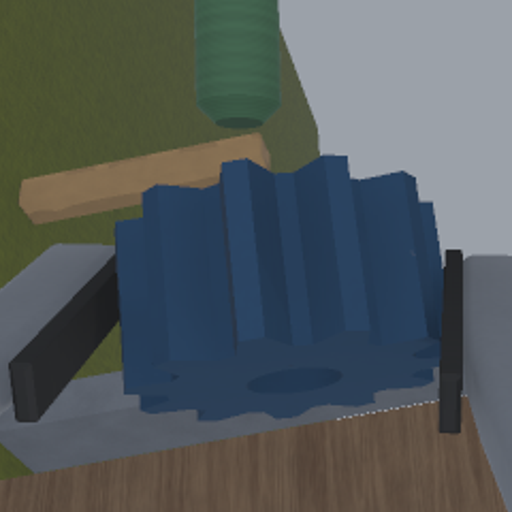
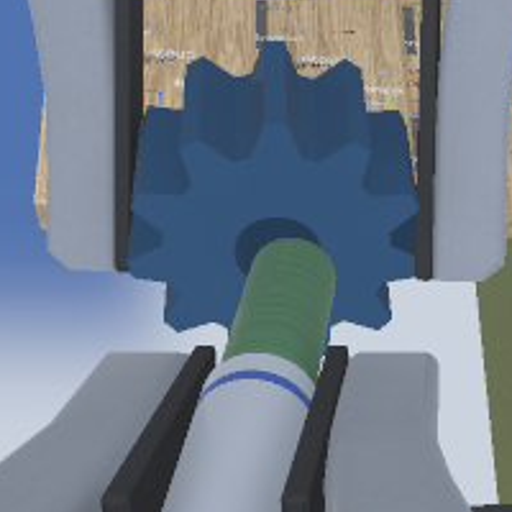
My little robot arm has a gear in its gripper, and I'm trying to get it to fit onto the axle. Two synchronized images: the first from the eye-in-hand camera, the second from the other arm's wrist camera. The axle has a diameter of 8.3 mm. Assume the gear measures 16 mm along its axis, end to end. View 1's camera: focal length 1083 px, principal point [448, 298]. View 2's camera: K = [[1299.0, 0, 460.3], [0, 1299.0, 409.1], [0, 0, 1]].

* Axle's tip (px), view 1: [239, 123]
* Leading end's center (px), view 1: [277, 224]
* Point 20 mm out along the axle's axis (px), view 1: [244, 325]
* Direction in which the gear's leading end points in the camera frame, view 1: [-0.15, -0.94, 0.30]
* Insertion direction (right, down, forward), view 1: [-0.04, -1.00, 0.08]
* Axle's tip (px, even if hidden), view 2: [295, 269]
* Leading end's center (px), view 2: [277, 252]
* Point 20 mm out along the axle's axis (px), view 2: [314, 192]
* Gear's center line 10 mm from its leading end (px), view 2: [276, 197]
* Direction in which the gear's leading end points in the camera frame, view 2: [0.11, 0.70, -0.71]
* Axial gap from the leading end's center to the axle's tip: 10 mm
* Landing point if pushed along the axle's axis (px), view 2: [266, 293]
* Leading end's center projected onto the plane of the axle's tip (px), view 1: [275, 128]
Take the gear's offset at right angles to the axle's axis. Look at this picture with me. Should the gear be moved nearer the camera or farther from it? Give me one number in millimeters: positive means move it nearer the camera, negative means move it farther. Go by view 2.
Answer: +4 mm
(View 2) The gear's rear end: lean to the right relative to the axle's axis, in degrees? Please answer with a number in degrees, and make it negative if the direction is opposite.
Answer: -10
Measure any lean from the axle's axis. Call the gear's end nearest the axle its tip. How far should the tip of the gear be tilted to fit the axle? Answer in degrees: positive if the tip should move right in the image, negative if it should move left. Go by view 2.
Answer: -10°
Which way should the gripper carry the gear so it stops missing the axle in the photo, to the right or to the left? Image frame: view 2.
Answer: It should carry it to the right.
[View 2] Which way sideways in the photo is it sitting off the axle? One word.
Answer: left
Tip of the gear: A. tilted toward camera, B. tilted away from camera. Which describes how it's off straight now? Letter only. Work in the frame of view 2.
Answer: B
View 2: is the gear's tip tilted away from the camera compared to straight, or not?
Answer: yes
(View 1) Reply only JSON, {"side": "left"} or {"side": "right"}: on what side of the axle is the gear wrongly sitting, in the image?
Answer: {"side": "right"}
